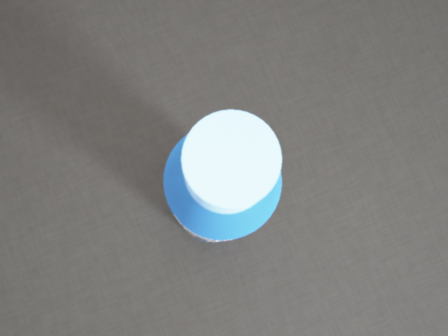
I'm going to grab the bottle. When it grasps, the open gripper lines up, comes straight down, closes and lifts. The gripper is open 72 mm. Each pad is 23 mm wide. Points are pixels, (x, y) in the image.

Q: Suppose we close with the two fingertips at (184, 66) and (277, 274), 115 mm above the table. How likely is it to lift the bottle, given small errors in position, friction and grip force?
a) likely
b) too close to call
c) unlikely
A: a
